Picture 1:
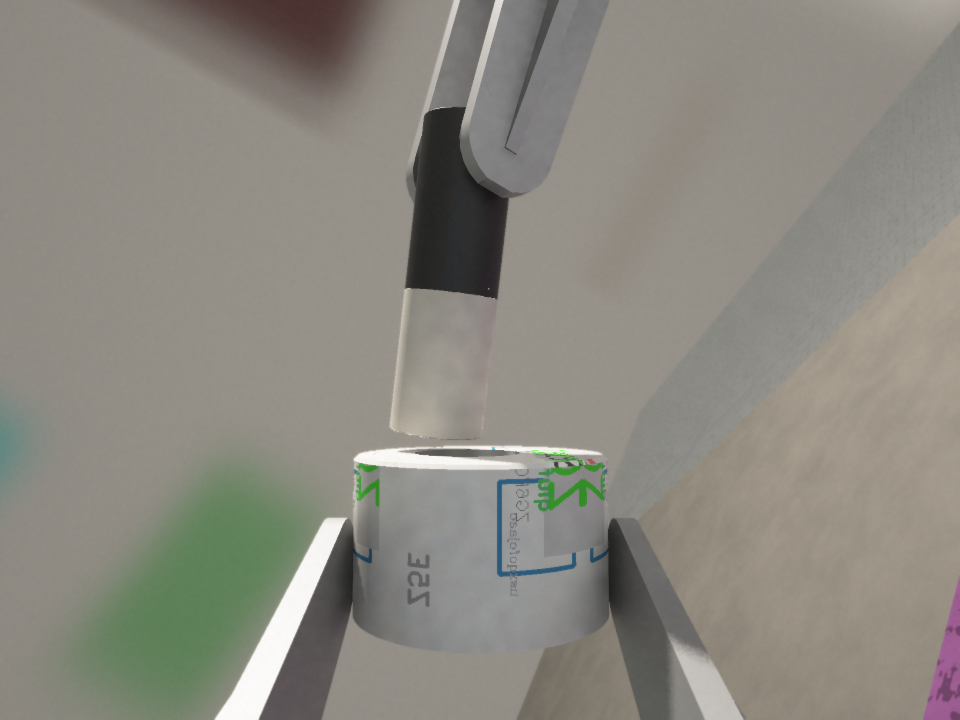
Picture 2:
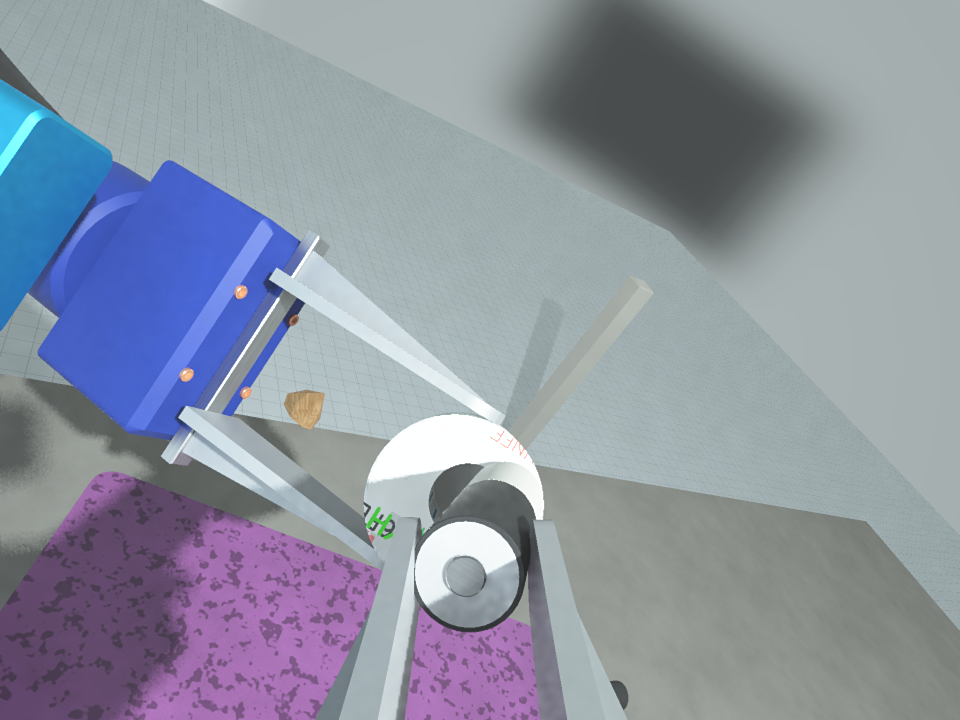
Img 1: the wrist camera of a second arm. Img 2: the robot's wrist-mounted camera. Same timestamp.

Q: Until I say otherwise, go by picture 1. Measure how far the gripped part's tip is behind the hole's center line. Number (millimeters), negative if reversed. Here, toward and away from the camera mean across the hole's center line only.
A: 8.5

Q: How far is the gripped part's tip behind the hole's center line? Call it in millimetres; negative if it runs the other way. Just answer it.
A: 8.5

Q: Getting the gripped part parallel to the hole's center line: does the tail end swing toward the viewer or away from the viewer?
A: Away

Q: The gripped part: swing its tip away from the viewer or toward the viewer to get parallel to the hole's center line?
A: Toward

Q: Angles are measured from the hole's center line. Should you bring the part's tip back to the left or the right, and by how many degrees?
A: The right, 6°

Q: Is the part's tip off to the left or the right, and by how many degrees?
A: The left, 6°
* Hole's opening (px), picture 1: [467, 452]
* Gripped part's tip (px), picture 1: [435, 432]
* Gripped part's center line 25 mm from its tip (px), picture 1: [448, 322]
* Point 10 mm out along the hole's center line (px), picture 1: [467, 405]
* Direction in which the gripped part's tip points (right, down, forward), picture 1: [-0.11, 0.99, 0.03]
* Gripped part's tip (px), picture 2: [505, 498]
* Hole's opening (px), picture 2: [467, 502]
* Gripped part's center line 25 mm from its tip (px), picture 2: [495, 518]
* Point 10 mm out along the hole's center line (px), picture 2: [467, 508]
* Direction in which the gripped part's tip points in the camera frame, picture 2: [0.14, 0.01, 0.99]
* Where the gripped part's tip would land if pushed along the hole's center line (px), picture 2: [505, 496]
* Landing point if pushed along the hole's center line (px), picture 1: [435, 450]

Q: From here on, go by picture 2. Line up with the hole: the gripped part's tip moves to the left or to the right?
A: Left

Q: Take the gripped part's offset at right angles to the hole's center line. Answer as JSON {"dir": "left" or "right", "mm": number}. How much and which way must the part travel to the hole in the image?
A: {"dir": "left", "mm": 10.8}
